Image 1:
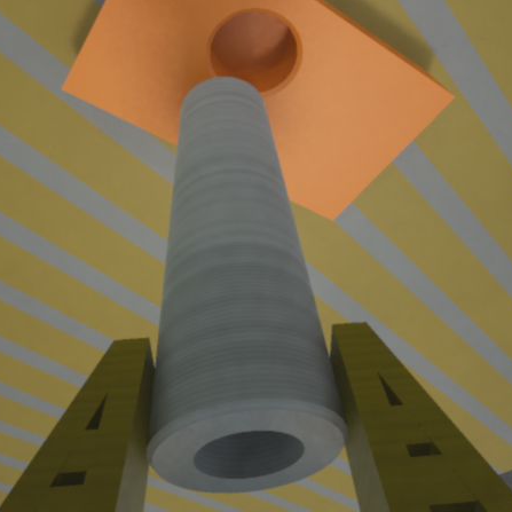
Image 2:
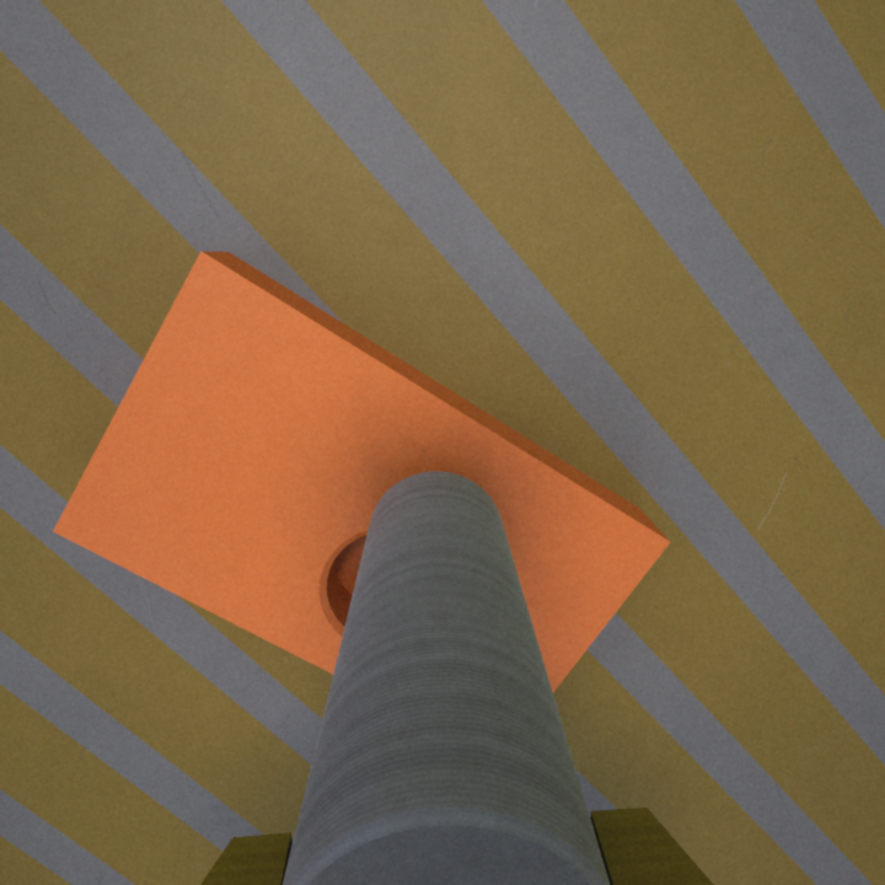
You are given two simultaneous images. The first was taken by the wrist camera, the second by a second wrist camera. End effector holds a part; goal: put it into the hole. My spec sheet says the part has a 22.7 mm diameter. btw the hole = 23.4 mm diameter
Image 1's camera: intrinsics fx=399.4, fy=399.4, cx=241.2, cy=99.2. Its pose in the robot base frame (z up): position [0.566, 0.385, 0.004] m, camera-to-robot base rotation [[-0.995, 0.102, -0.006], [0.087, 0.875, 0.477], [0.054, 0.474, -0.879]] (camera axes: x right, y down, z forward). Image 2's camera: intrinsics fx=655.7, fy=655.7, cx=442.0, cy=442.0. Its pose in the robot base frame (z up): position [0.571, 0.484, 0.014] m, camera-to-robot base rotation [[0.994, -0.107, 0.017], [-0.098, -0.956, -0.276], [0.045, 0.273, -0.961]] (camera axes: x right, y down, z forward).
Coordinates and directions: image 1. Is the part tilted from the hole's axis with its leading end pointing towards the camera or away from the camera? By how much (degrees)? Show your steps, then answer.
Leading end at (223, 115)
50 mm back along its center line: (236, 283)
If it were straight, that would be at (228, 278)
The difference has a component of 6.8 px away from the camera
At about 4.26 px/mm, that's 6.8 / 4.26 = 1.6 mm
Its rear end leans asin(1.6 / 50) = 2° that way, so its leading end points towards the camera
Final answer: 2° towards
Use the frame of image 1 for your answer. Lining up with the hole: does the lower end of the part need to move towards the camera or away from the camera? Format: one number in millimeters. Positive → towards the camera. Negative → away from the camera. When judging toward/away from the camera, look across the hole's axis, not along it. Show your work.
Image 1: leading end at (223, 115), hole at (254, 56)
Image 2: leading end at (436, 535), hole at (389, 591)
Let g be the gap along the axis, d the offset away from image 1's camera, and s the offset to the right in image 1
s ≈ -9.7 mm
In image 1 it looks 13.4 mm out along the axis: 0.39 g + 0.92 d + 0.11 s = 13.4
In image 2 it looks -9.7 mm out along the axis: 0.48 g - 0.86 d + 0.16 s = -9.7
Solving: g = 6.4 mm, d = 13.0 mm
Final answer: 13.0
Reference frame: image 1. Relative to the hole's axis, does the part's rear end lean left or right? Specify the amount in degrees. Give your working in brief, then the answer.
Leading end at (223, 115)
50 mm back along its center line: (236, 283)
If it were straight, that would be at (228, 278)
The difference has a component of 7.3 px right
At about 6.4 px/mm, that's 7.3 / 6.4 = 1.1 mm
Its rear end leans asin(1.1 / 50) = 1° that way, so its leading end points left
Final answer: 1° right
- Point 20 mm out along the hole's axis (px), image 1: (261, 90)
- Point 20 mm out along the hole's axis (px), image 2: (385, 655)
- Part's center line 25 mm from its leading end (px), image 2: (438, 607)
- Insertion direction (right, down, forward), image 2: [-0.05, -0.27, 0.96]
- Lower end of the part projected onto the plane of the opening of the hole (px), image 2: (434, 520)
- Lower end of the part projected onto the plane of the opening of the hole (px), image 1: (223, 103)
